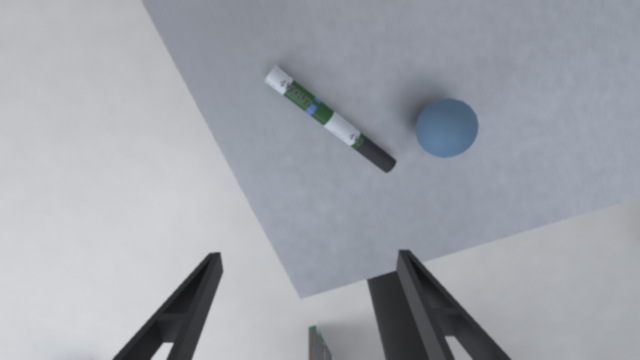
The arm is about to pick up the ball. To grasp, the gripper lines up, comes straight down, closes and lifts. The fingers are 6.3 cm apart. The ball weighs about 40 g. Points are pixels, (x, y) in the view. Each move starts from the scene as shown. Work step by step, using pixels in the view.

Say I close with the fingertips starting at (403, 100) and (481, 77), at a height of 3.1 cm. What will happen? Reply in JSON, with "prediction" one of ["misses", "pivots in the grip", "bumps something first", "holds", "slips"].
Way in: clear.
Between the pads: nothing. They close 0.7 cm to the side of it.
Answer: {"prediction": "misses"}

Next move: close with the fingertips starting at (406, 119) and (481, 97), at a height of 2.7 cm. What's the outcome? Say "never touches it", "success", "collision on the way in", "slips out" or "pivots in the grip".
Way in: clear.
The fingers overlap it by 1.9 cm from their tips.
They meet a corner or a slope.
That's too steep for friction to hold.
Answer: slips out

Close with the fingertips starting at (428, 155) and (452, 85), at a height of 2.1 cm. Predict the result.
Way in: clear.
The fingers overlap it by 2.9 cm from their tips.
Width at the pads: 4.9 cm
Once gripped, the pads press on it head-on.
Weight: about 40 g
Center of mass: (445, 128), 0.5 cm horizontally from the middle of where it's gripped
The pads can hold that.
Answer: It's held firmly, and lifts cleanly.

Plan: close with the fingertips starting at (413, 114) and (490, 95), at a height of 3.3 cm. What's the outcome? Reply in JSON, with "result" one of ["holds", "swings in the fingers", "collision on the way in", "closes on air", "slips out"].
Way in: clear.
The fingers overlap it by 1.0 cm from their tips.
They meet a corner or a slope.
That's too steep for friction to hold.
Answer: {"result": "slips out"}

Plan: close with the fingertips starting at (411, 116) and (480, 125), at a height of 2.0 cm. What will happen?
Way in: clear.
The fingers overlap it by 3.0 cm from their tips.
Width at the pads: 4.9 cm
Once gripped, the pads press on it head-on.
Weight: about 40 g
Center of mass: (445, 128), 0.5 cm horizontally from the middle of where it's gripped
The pads can hold that.
Answer: It's held firmly, and lifts cleanly.

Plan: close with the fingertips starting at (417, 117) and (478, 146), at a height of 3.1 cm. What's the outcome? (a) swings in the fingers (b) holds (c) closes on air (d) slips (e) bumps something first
Way in: clear.
The fingers overlap it by 1.9 cm from their tips.
Width at the pads: 4.8 cm
Once gripped, the pads press on it about 10° from head-on.
Weight: about 40 g
Center of mass: (445, 128), 0.1 cm horizontally from the middle of where it's gripped
The pads can hold that.
Answer: b

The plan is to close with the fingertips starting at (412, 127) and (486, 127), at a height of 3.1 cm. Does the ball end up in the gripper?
Way in: clear.
The fingers overlap it by 2.0 cm from their tips.
Width at the pads: 4.8 cm
Once gripped, the pads press on it about 10° from head-on.
Weight: about 40 g
Center of mass: (445, 128), 0.3 cm horizontally from the middle of where it's gripped
The pads can hold that.
Answer: Yes

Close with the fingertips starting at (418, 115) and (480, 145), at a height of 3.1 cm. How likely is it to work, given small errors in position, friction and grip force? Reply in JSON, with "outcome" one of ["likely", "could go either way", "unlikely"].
Way in: clear.
The fingers overlap it by 1.9 cm from their tips.
Width at the pads: 4.8 cm
Once gripped, the pads press on it about 10° from head-on.
Weight: about 40 g
Center of mass: (445, 128), 0.1 cm horizontally from the middle of where it's gripped
The pads can hold that.
Answer: {"outcome": "likely"}
